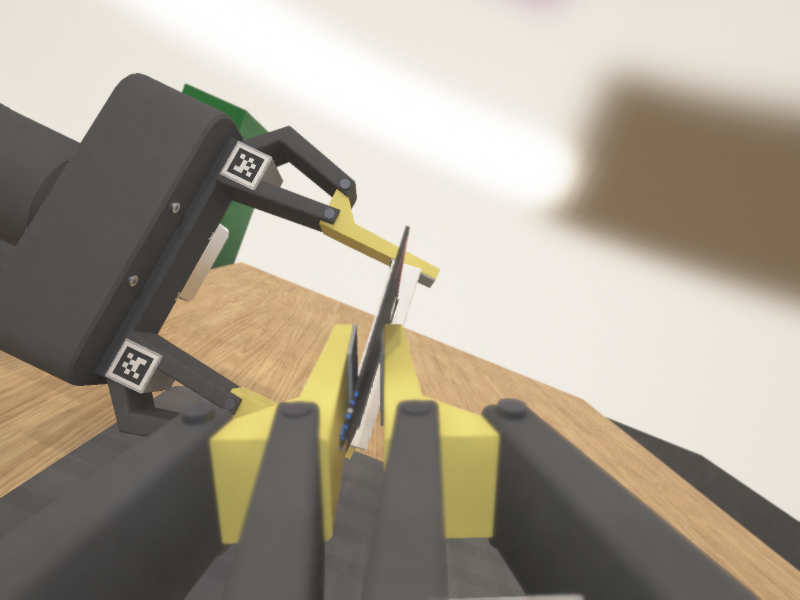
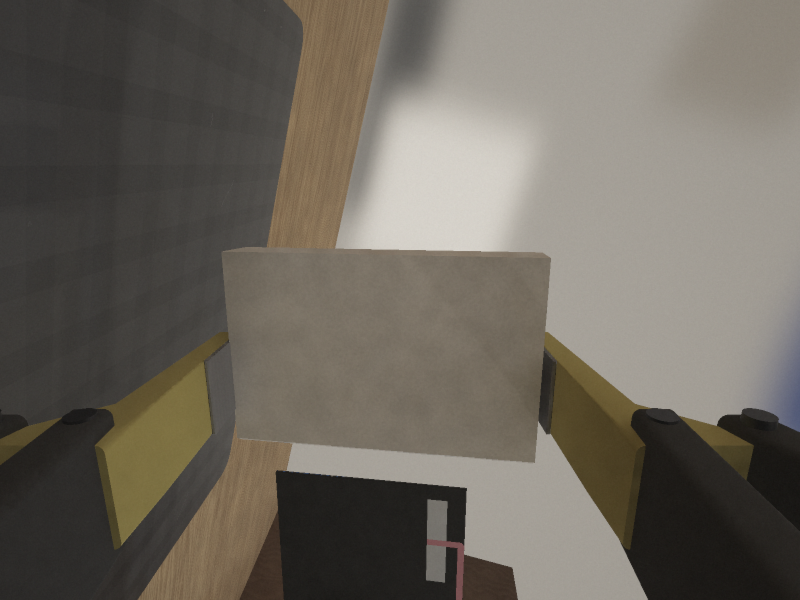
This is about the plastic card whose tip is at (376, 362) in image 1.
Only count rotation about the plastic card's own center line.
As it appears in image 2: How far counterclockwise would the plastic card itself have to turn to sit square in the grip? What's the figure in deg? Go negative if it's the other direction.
-18
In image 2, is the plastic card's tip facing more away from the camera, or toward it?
Toward
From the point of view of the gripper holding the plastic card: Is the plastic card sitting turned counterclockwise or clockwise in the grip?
Clockwise
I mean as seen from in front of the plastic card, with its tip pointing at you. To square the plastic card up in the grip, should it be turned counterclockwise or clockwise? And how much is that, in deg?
Clockwise, 18°
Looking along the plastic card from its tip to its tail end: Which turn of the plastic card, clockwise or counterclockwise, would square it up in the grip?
Clockwise
